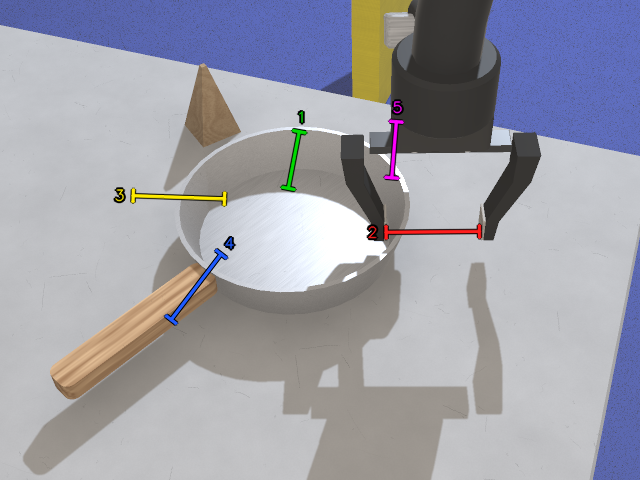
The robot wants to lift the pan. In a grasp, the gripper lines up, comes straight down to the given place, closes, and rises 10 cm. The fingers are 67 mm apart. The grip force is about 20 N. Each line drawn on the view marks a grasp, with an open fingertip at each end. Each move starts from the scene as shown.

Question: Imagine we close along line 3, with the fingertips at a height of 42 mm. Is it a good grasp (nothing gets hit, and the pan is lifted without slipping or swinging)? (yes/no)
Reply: no

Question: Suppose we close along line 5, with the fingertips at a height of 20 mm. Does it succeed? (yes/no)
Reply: no
